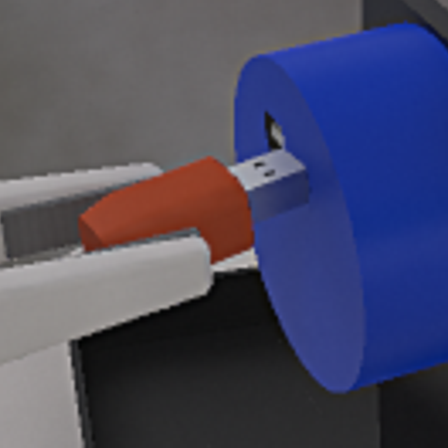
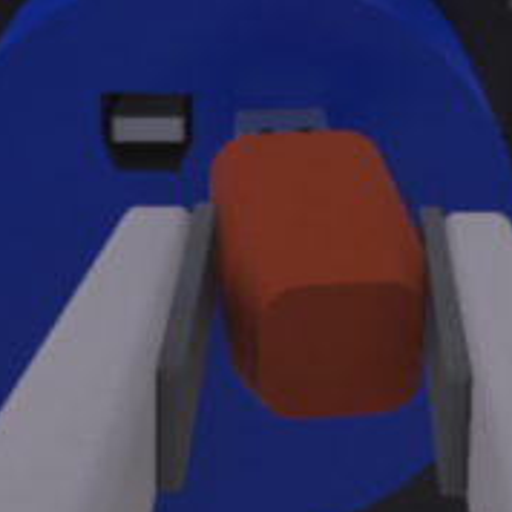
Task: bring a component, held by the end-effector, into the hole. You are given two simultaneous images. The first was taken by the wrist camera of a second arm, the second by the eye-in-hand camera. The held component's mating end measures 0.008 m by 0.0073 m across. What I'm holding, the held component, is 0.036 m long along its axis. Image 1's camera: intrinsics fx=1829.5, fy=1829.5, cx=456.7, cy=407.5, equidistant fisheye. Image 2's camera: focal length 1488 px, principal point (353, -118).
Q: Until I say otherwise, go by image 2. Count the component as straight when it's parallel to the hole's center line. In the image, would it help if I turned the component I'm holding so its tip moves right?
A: Yes
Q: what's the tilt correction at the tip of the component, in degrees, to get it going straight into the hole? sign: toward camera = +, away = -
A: -2°
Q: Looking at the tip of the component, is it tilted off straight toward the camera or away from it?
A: Toward
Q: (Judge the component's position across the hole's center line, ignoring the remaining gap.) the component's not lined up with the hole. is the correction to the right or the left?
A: to the left
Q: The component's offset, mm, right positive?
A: 12 mm
